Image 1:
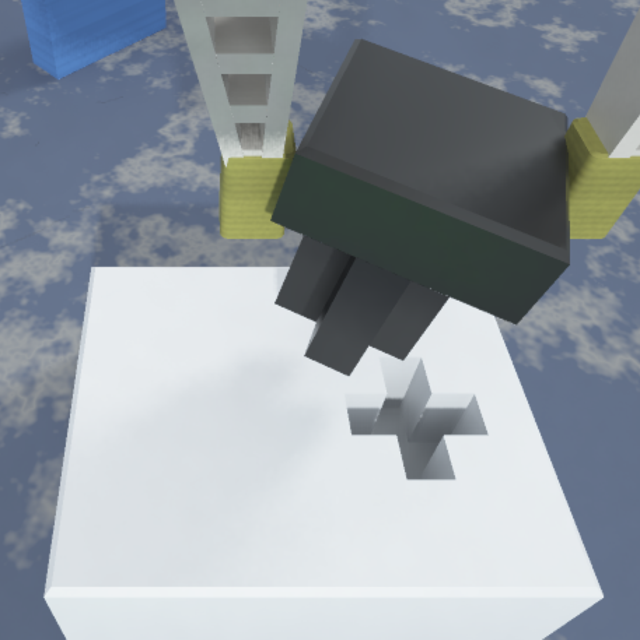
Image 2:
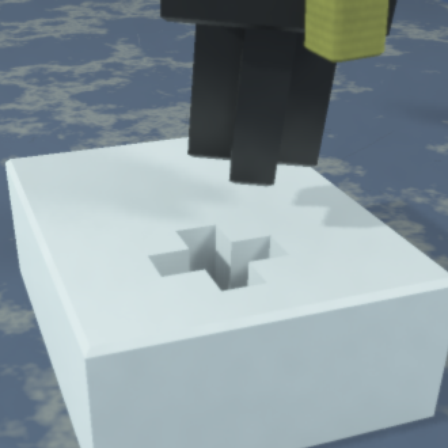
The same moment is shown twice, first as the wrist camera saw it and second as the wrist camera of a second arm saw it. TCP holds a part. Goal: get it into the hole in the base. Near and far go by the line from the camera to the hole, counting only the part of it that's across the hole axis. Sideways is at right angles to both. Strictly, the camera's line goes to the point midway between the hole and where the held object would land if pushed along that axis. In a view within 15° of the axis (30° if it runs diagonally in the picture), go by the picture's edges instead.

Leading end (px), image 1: x=340, y=319
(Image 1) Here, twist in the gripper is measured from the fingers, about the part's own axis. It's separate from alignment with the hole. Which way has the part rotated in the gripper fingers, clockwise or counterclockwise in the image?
Clockwise
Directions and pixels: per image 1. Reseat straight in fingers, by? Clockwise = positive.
-23°
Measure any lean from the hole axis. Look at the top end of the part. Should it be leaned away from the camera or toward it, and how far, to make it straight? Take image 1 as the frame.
Toward the camera, 5 degrees
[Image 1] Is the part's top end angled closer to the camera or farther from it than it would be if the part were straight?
It's angled farther from the camera.
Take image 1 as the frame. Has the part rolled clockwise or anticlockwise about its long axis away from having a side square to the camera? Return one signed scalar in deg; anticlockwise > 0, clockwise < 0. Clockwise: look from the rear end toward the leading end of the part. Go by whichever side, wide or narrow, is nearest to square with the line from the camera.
8
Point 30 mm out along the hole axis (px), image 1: x=460, y=317
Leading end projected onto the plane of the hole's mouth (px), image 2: x=248, y=216
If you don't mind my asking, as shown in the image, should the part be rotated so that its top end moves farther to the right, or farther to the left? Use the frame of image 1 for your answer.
Its top end should move 9° farther to the left.
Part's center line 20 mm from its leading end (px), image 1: x=381, y=248
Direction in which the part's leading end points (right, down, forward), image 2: [-0.05, 0.74, 0.68]
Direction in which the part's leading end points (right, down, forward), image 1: [-0.18, 0.69, 0.70]
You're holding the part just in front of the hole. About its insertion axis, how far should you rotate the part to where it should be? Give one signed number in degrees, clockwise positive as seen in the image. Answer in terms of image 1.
-23°
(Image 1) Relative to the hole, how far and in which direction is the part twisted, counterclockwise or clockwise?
It's twisted 23° clockwise.
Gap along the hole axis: 13 mm
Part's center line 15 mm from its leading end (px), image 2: x=260, y=81
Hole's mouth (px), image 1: x=414, y=414
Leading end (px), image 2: x=251, y=154
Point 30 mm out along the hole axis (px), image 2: x=221, y=93
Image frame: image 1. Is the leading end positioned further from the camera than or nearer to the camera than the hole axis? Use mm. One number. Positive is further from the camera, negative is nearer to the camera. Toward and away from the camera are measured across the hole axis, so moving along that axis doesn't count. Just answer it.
4
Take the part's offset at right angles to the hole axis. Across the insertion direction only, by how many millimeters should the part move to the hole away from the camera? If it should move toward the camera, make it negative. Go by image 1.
-4 mm
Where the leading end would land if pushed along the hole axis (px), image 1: x=330, y=358
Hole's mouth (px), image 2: x=218, y=255
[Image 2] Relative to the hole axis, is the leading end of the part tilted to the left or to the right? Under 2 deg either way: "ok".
Left
